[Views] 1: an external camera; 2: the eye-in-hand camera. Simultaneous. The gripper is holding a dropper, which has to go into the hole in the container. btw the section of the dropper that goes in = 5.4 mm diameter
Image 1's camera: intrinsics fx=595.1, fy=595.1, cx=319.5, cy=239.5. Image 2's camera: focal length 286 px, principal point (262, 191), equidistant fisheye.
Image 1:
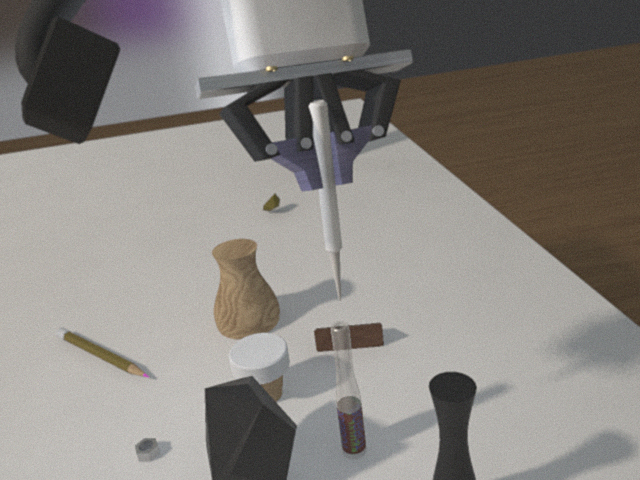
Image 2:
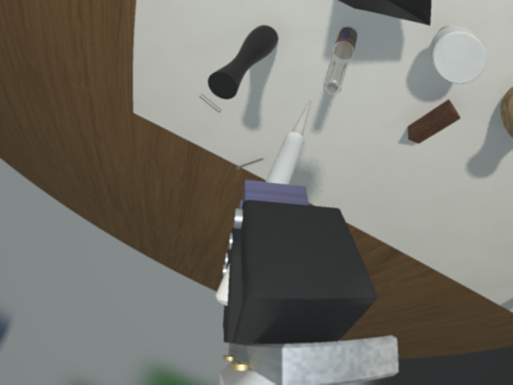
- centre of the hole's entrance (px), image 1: (339, 325)
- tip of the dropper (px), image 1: (340, 300)
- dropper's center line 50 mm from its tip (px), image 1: (329, 207)
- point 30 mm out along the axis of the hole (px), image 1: (333, 275)
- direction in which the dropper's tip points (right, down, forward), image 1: [0.11, 0.89, 0.43]
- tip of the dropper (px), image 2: (310, 100)
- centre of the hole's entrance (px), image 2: (332, 88)
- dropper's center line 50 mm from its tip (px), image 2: (279, 176)
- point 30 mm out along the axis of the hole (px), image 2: (322, 120)
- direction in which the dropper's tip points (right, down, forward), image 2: [0.33, -0.76, 0.56]
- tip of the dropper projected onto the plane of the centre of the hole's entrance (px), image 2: (318, 80)
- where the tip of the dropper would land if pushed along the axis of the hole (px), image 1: (344, 334)
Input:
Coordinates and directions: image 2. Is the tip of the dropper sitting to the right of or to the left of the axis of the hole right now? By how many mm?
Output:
left, 8.4 mm
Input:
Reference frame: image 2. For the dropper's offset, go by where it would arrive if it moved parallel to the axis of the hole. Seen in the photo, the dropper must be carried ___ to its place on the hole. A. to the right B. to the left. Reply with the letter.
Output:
A
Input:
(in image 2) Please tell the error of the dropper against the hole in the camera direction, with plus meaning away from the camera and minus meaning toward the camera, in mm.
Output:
-1.3 mm
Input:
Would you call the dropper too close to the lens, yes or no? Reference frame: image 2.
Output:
Yes
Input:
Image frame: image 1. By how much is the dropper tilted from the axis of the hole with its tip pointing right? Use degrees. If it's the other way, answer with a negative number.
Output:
0
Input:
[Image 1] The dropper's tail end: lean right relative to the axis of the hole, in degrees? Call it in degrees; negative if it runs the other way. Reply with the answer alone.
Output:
0
